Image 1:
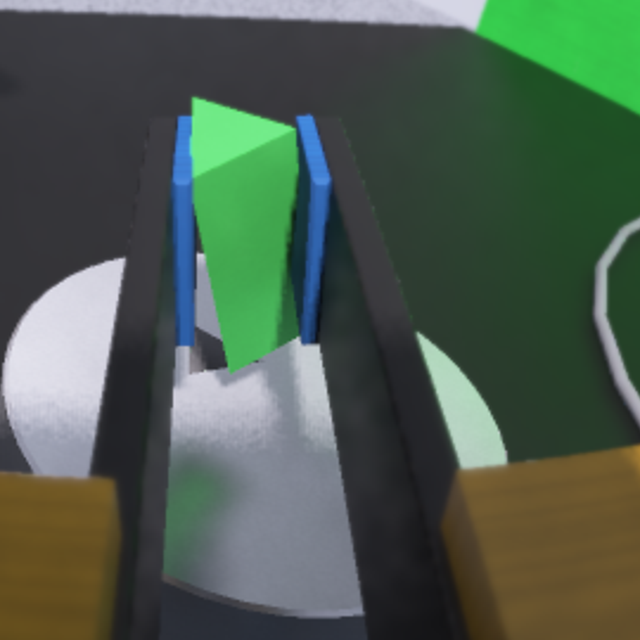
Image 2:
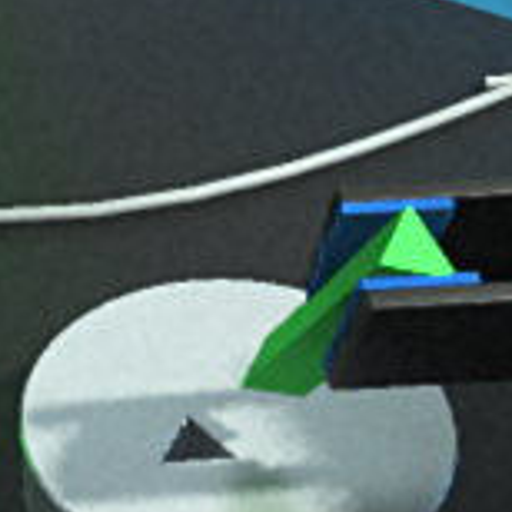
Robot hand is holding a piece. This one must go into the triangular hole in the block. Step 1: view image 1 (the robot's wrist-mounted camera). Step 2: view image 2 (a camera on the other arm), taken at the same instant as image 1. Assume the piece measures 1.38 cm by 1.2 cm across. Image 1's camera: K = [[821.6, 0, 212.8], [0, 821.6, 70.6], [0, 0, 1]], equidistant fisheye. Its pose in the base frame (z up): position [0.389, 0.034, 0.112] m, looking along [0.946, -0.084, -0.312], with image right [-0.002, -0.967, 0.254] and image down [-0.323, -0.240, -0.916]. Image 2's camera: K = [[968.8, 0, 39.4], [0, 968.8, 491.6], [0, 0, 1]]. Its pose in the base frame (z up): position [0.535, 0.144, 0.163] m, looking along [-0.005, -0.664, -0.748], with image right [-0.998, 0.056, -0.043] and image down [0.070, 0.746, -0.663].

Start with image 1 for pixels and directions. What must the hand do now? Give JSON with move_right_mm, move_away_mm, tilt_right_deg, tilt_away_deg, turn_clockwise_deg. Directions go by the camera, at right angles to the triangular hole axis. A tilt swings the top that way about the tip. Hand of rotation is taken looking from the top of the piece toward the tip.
{"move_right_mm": -5.5, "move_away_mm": 12.4, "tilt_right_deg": 16, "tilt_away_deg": 25, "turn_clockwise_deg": 0}
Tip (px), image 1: (256, 334)
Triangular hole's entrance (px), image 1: (214, 351)
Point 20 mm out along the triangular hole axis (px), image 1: (245, 257)
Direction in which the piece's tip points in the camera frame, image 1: [0.12, 0.78, 0.62]
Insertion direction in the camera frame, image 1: [-0.25, 0.92, 0.31]
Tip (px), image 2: (269, 373)
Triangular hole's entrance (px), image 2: (195, 443)
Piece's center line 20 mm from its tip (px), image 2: (331, 320)
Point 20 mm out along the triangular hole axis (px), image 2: (203, 367)
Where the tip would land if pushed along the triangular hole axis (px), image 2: (259, 430)
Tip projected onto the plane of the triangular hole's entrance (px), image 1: (230, 404)
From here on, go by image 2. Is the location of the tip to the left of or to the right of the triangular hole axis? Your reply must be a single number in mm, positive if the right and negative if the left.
12.1
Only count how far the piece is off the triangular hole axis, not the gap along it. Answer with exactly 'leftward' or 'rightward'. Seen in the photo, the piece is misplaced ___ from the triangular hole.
rightward
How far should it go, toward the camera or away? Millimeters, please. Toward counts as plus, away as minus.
+6.2 mm
